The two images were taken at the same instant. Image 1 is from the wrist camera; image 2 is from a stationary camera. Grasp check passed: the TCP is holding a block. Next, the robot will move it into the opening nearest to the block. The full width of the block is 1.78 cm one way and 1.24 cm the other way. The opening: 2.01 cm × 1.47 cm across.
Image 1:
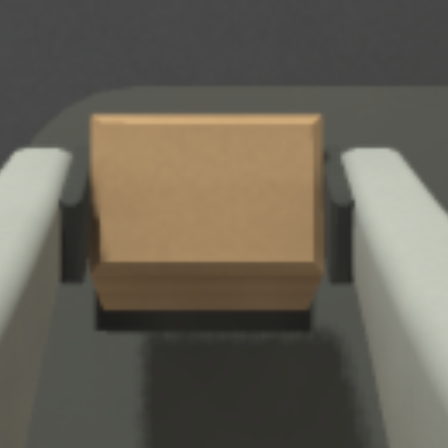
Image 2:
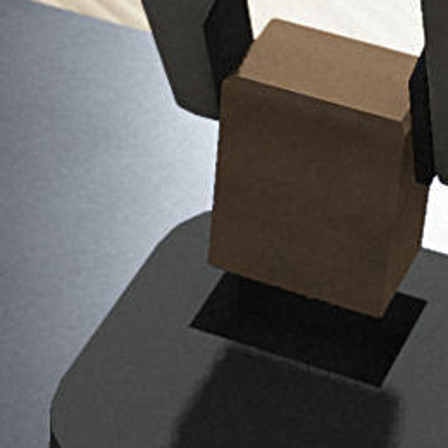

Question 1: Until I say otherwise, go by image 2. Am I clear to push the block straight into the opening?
Yes. It's lined up and straight, so guide it straight in.
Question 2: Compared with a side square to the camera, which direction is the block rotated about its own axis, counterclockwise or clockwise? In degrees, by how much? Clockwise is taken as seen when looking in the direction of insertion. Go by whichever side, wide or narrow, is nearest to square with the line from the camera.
clockwise, 16°
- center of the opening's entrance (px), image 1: (205, 251)
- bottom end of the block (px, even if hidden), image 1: (205, 240)
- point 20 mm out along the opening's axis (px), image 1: (205, 214)
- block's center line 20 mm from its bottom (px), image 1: (206, 199)
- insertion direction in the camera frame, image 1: [0.00, 0.17, 0.98]
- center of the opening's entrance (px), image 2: (309, 313)
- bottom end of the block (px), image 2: (314, 261)
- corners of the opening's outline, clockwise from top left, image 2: (243, 244), (428, 300), (380, 388), (188, 326)
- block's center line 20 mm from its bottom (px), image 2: (333, 96)
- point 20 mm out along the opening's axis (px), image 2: (326, 154)
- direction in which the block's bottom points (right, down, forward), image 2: [0.00, 0.80, 0.61]
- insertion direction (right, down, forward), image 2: [0.00, 0.80, 0.61]
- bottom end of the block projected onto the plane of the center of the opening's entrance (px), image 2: (309, 314)
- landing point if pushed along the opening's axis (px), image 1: (205, 252)
